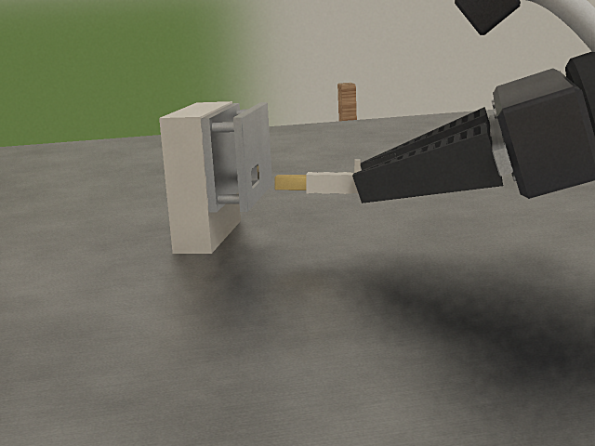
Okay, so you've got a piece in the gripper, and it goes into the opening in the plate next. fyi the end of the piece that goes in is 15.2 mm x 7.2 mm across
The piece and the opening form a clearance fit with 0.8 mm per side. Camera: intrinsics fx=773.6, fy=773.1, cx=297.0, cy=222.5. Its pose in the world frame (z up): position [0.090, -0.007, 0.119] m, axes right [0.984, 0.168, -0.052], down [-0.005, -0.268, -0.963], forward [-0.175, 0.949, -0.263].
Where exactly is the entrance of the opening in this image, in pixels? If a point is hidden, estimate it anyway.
x=255, y=176
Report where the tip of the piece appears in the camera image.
x=276, y=182
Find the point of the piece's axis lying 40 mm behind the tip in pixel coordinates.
x=351, y=182
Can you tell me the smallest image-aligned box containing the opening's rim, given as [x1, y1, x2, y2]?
[251, 164, 259, 187]
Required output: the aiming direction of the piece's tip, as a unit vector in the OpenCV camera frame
[-1.00, -0.01, 0.06]
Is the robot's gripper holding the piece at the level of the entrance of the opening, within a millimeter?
no
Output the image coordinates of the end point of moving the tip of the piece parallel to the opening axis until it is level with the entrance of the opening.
x=257, y=182
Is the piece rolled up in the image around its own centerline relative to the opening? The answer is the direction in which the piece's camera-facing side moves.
yes
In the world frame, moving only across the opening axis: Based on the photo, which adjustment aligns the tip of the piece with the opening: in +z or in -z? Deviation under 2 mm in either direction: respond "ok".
+z
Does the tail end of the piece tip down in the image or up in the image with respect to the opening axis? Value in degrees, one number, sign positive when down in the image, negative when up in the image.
1
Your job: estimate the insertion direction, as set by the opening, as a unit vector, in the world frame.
[-1.00, 0.00, 0.00]
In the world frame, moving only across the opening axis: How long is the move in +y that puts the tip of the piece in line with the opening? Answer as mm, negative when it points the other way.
-3.1
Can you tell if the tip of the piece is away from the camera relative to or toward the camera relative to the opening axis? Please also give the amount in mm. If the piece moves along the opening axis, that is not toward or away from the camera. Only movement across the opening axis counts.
Hard to tell from this view: somewhere between 2.0 mm away and 12.0 mm away. I'd look again from closer, or from another side.
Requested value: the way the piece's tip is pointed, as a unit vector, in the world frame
[-0.99, -0.11, 0.05]
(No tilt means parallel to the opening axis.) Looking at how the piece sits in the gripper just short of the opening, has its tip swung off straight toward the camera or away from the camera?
Its tip has swung 7° toward the camera.
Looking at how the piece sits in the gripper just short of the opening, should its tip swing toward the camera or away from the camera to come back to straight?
Its tip should swing 7° away from the camera.
